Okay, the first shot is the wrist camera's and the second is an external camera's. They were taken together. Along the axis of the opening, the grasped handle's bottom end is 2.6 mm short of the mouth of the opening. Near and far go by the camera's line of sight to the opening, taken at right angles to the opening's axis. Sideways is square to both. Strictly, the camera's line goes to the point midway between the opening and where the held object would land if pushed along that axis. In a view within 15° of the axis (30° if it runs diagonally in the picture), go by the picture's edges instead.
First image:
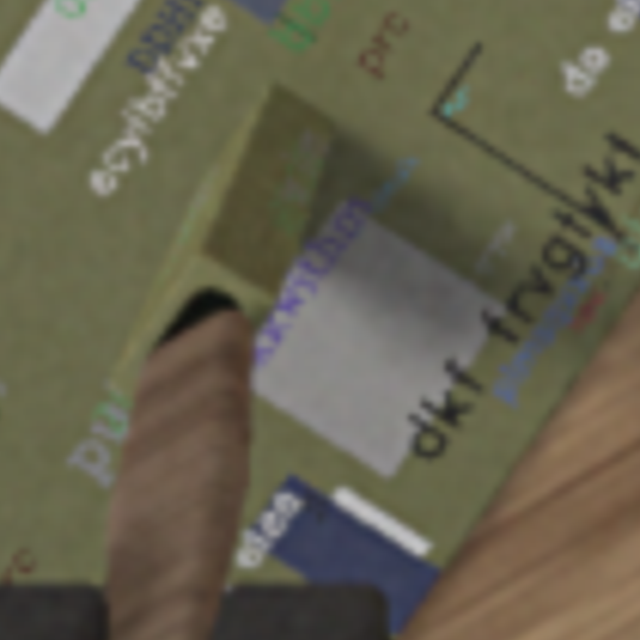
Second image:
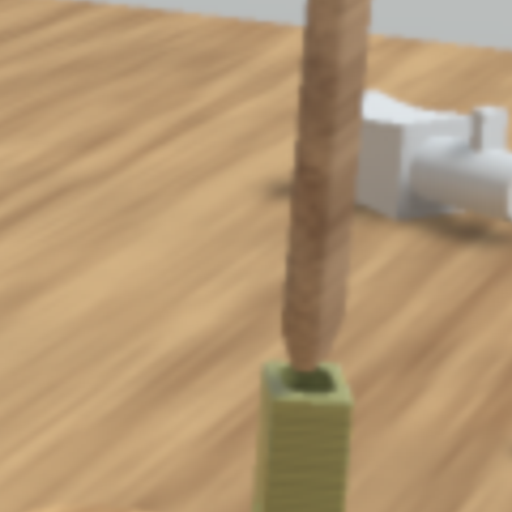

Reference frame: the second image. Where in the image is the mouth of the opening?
[307, 379]
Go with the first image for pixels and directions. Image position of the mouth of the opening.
[192, 346]
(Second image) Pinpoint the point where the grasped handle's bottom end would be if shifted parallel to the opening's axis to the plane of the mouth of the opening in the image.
[308, 384]
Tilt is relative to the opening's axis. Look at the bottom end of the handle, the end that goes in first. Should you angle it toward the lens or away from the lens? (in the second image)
toward
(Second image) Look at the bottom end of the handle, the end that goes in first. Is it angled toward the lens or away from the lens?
away
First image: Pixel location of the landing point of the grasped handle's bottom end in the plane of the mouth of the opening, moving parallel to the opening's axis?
[205, 328]
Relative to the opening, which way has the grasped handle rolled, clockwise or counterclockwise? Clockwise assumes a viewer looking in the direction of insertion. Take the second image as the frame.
Clockwise
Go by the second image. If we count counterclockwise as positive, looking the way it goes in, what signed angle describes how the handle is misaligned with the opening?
-28°
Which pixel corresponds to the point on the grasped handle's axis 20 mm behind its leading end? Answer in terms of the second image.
[325, 172]
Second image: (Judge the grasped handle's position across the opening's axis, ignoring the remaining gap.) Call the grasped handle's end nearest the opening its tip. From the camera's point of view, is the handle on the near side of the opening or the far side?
The near side.
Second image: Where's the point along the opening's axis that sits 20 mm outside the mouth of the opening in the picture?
[321, 180]
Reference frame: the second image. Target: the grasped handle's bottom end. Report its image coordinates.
[310, 358]
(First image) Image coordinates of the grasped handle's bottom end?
[199, 342]
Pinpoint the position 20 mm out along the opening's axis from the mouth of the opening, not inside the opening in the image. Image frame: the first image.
[144, 468]
